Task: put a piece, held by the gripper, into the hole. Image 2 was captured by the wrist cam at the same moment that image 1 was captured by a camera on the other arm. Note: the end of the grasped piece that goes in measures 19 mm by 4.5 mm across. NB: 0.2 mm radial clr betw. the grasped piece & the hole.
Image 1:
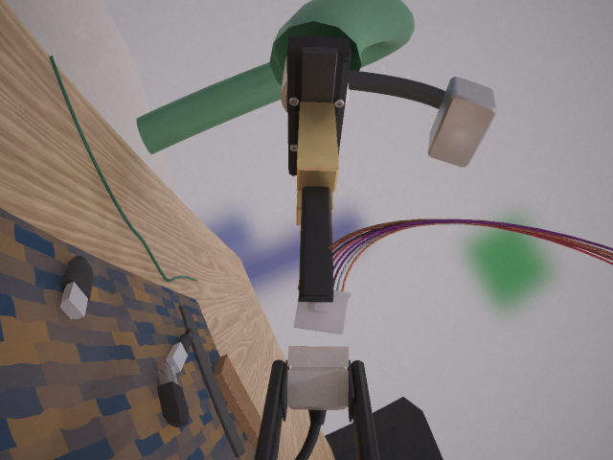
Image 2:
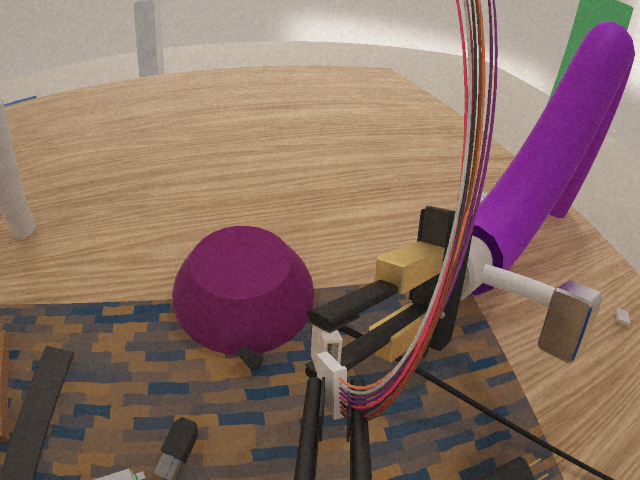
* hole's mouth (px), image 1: (318, 346)
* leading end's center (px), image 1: (317, 330)
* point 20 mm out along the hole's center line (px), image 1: (318, 293)
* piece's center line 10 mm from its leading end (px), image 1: (321, 305)
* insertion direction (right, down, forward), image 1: [-0.01, 0.95, -0.32]
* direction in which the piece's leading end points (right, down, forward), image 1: [-0.16, 0.98, -0.15]
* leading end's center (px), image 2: (322, 374)
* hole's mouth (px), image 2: (331, 363)
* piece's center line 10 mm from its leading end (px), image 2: (332, 386)
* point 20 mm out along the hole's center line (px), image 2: (344, 394)
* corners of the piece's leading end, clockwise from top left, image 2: (315, 353), (327, 351), (328, 392), (317, 395)
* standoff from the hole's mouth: 6 mm
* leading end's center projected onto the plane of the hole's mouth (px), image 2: (319, 364)
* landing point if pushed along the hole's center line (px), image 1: (317, 346)
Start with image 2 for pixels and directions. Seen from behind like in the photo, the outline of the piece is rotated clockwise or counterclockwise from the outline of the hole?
counterclockwise
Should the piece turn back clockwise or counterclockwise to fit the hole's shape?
clockwise
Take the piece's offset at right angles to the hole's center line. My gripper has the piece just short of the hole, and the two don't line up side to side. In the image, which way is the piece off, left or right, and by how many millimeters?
Left, 5 mm
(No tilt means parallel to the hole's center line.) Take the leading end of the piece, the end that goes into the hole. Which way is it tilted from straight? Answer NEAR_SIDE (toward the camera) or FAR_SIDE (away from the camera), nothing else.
FAR_SIDE
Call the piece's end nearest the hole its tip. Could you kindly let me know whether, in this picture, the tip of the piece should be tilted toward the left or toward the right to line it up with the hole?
The tip should be tilted toward the right.
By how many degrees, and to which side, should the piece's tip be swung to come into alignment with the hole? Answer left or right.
12 degrees, right
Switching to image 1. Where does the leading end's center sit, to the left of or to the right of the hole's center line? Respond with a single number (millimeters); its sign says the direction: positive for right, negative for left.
0
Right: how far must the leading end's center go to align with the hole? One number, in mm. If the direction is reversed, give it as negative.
0
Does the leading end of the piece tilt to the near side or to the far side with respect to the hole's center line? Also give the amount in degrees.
10° to the far side
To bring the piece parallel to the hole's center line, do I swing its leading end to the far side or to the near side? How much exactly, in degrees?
10° to the near side
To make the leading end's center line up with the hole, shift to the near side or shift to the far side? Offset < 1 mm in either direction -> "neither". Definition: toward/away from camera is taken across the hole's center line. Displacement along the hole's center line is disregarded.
near side
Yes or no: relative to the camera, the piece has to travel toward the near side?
Yes
